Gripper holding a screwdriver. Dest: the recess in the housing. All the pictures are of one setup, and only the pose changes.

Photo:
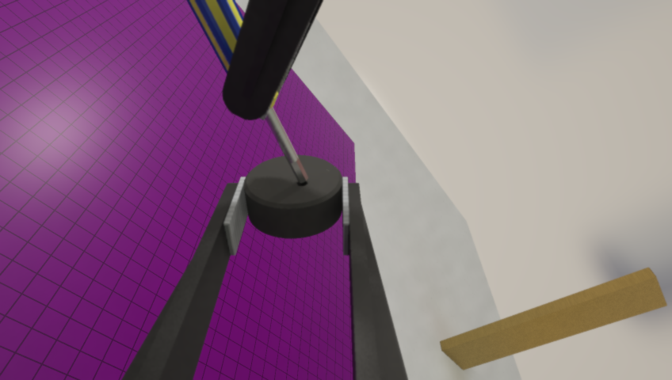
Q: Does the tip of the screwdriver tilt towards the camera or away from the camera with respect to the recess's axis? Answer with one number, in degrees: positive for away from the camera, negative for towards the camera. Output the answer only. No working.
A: -3
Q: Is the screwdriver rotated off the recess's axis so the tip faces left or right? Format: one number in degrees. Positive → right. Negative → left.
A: 21
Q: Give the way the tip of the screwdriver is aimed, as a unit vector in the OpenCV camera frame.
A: [0.36, 0.77, 0.52]
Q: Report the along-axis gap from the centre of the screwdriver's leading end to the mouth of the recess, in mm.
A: 1 mm

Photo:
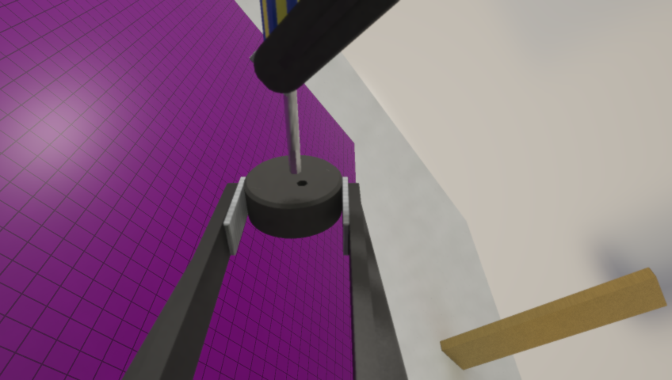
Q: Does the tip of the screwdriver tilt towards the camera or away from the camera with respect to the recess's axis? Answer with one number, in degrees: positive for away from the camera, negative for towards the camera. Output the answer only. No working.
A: 0
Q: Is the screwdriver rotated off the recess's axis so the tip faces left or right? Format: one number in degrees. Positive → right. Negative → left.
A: 0
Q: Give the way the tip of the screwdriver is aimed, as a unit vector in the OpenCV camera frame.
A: [0.00, 0.82, 0.57]
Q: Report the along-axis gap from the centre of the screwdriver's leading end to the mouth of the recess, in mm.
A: 11 mm

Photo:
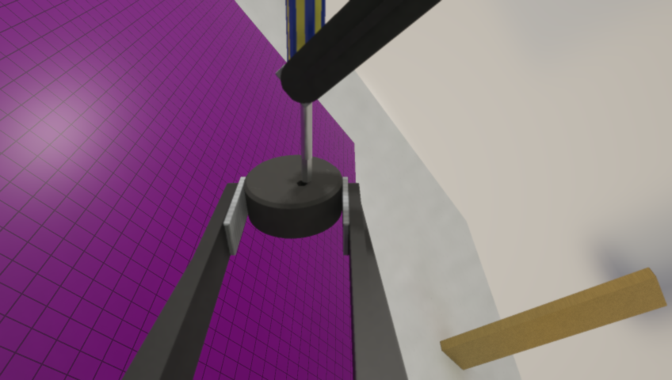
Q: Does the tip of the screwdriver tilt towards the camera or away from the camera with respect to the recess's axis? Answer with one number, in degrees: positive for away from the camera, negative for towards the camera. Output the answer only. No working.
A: -8
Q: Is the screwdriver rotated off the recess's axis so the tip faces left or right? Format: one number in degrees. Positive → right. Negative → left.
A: -2
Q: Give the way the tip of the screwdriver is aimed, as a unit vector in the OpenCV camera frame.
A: [-0.03, 0.89, 0.45]
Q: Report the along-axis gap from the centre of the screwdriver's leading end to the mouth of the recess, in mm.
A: 0 mm

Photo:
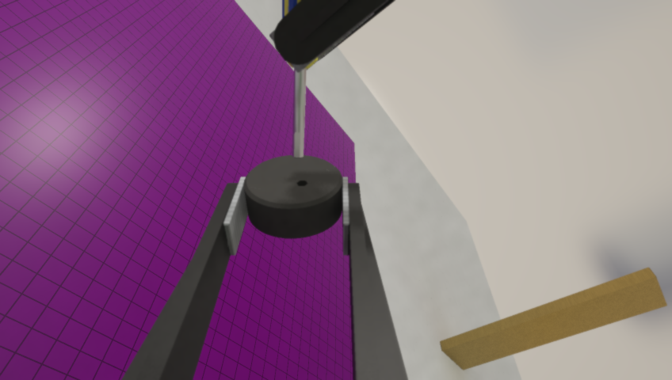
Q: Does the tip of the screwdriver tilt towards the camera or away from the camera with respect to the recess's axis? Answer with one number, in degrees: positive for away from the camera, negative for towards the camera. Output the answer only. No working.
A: -14
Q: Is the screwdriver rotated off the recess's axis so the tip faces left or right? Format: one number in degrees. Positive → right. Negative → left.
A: -5
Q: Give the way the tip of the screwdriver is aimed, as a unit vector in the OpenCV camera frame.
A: [-0.06, 0.93, 0.35]
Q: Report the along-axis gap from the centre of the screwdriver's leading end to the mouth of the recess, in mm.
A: 12 mm

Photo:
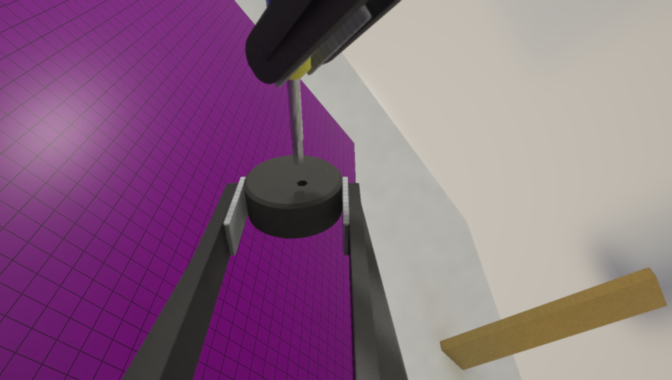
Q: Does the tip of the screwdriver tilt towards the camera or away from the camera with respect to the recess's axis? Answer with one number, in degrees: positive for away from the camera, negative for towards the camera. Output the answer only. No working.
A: 0
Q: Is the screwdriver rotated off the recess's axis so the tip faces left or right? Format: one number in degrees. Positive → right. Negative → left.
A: 0
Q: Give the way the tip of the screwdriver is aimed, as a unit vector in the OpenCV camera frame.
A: [0.00, 0.82, 0.58]
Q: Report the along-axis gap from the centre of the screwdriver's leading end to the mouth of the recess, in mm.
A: 12 mm

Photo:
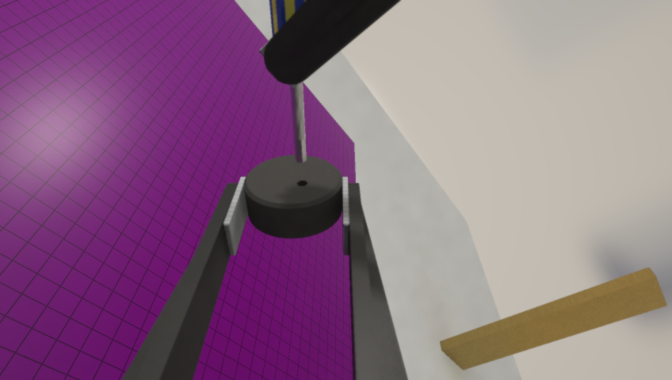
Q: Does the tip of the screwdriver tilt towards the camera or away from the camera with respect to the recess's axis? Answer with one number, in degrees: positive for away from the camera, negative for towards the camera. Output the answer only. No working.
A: 0
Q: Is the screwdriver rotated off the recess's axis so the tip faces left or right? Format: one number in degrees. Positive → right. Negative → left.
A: 0
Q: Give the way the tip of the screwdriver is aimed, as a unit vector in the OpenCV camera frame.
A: [0.00, 0.82, 0.57]
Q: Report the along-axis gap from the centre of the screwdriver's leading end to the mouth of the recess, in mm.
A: 10 mm

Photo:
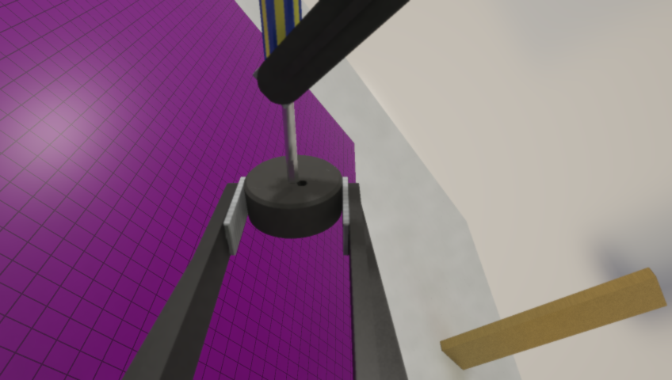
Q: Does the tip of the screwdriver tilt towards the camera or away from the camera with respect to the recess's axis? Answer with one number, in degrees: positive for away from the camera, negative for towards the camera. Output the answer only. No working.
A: -6
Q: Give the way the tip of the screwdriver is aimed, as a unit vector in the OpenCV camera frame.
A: [0.01, 0.88, 0.48]
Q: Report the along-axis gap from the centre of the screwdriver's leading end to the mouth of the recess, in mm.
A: 2 mm

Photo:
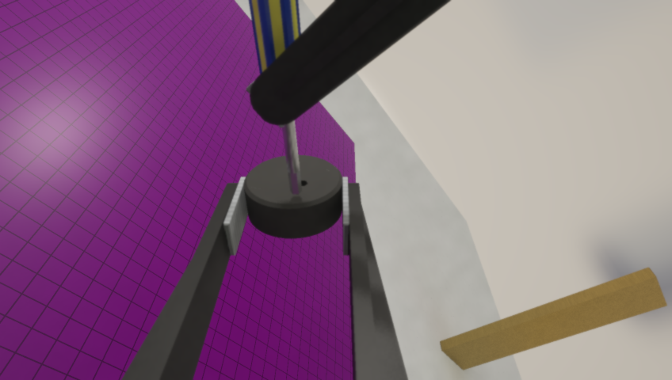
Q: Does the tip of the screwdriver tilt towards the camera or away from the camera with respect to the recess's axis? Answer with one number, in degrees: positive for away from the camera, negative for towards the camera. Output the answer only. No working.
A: 4
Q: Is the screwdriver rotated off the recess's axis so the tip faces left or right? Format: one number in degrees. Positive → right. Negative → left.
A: 2
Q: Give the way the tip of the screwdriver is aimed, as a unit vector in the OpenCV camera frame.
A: [0.03, 0.78, 0.63]
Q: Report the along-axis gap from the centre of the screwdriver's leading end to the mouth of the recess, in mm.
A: 3 mm
